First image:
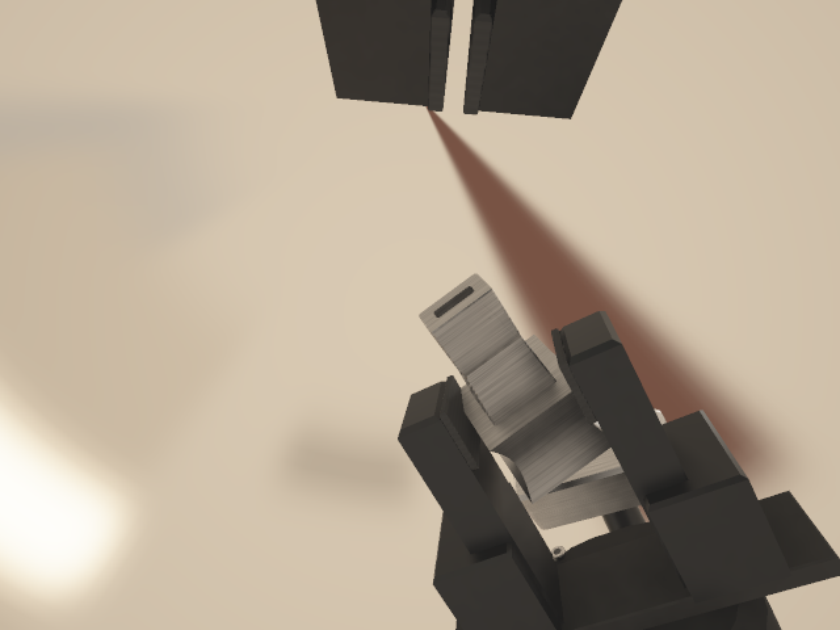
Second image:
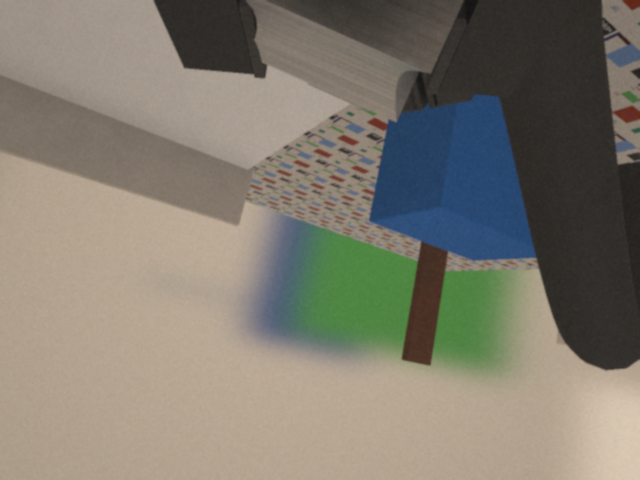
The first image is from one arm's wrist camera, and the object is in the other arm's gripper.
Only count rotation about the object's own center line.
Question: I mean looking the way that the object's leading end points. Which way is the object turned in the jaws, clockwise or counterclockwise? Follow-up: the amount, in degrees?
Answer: 18 degrees clockwise
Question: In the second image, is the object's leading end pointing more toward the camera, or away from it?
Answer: Away
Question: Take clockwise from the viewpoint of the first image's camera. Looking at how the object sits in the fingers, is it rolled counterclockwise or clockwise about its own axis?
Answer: Counterclockwise
